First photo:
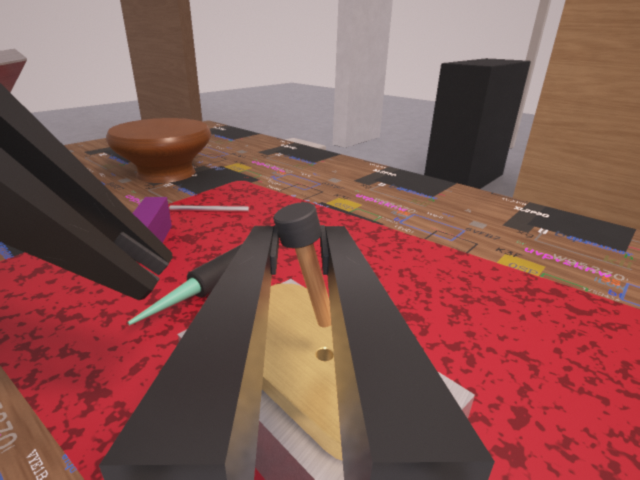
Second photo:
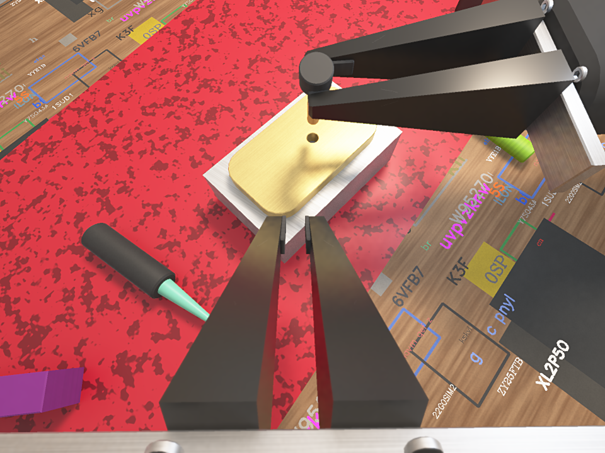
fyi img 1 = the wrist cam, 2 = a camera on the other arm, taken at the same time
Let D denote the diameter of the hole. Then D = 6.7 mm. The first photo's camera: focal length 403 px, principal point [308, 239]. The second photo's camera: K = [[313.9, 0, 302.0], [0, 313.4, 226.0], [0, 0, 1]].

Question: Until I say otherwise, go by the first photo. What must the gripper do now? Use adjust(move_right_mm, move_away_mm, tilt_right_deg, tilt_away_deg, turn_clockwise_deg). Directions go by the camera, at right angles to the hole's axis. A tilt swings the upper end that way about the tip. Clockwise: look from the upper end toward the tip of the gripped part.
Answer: adjust(-0.1, 0.1, 15, 1, 0)
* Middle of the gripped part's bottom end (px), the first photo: [326, 321]
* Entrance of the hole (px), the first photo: [324, 354]
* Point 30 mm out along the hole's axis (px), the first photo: [327, 287]
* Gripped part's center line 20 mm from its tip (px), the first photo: [312, 275]
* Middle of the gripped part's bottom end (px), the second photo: [313, 119]
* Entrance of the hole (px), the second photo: [312, 137]
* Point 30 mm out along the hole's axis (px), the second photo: [313, 98]
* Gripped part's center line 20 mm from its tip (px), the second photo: [314, 99]
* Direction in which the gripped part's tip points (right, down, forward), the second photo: [0.01, 0.10, 1.00]
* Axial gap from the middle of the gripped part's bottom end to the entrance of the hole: 16 mm
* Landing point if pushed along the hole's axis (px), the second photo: [312, 137]
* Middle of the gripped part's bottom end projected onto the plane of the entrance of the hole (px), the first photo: [324, 354]
